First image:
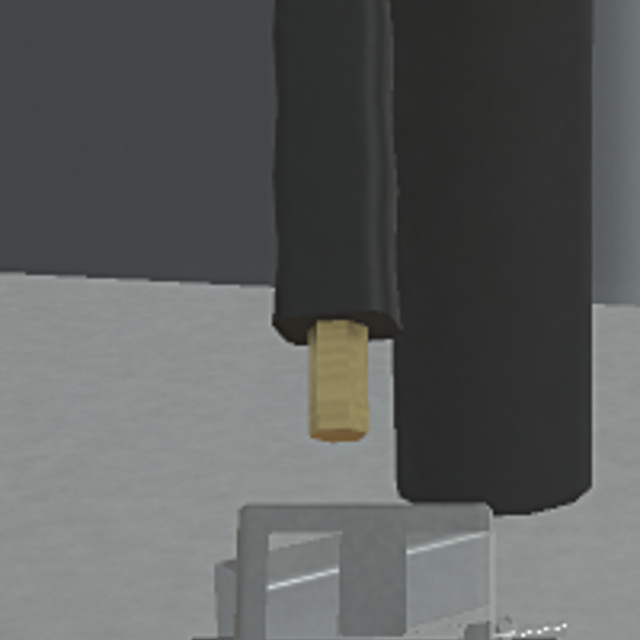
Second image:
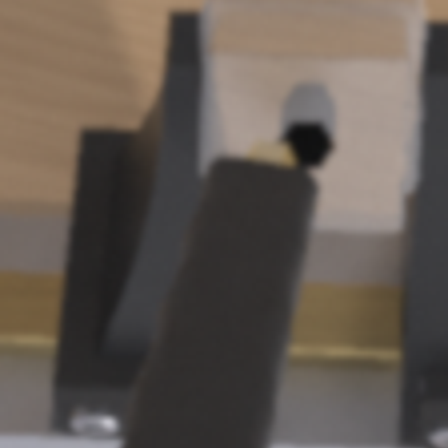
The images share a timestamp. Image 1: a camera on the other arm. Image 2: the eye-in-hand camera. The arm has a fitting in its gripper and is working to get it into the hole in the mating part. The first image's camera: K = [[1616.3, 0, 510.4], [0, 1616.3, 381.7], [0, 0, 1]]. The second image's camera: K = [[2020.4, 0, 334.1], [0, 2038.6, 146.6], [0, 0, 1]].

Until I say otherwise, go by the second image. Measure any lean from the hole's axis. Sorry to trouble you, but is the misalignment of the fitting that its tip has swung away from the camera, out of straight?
Yes
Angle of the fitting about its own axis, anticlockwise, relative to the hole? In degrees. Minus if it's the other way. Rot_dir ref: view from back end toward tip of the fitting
-7
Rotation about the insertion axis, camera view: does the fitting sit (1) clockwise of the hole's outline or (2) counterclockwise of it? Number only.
1
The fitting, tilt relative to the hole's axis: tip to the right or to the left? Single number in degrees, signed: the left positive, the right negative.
-3
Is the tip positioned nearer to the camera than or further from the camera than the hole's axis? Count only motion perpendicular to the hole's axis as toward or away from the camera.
Nearer
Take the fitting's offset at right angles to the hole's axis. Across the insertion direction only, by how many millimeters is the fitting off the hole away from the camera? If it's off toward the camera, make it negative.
-1.2 mm
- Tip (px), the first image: (339, 435)
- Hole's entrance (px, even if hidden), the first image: (373, 519)
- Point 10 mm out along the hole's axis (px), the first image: (376, 397)
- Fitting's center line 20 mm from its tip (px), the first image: (336, 210)
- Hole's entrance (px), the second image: (306, 145)
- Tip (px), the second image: (269, 162)
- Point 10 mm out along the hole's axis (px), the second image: (301, 192)
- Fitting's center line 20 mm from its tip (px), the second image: (245, 255)
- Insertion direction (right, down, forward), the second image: [0.03, -0.43, 0.90]
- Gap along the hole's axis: 7.1 mm
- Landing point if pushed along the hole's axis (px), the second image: (273, 129)
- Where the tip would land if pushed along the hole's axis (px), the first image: (337, 521)
